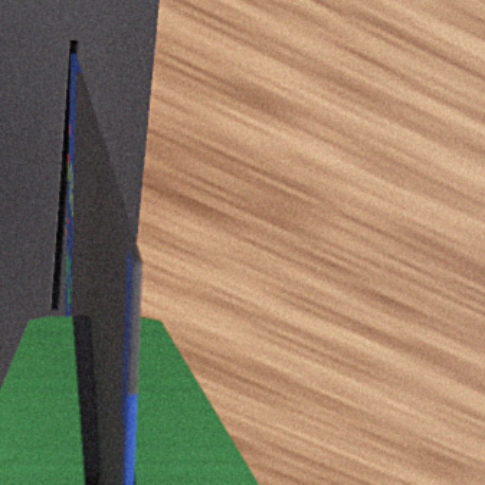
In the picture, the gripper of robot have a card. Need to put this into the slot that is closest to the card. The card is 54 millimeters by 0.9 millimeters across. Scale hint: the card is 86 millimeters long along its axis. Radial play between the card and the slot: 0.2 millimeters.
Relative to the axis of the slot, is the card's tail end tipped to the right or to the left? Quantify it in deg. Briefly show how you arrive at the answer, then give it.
Leading end at (70, 199)
50 mm back along its center line: (93, 337)
If it were straight, that would be at (114, 335)
The difference has a component of 19.7 px to the left
At about 7.7 px/mm, that's 19.7 / 7.7 = 2.6 mm
Its tail end leans asin(2.6 / 50) = 3° that way, so its leading end points to the right
Answer: 3° left

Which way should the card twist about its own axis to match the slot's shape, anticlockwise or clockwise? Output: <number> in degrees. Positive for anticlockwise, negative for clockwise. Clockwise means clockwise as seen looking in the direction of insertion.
-3
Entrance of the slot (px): (63, 180)
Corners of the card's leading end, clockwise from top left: (70, 61), (75, 61), (69, 327), (64, 327)
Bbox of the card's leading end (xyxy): [64, 61, 75, 327]
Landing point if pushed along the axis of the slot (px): (63, 180)
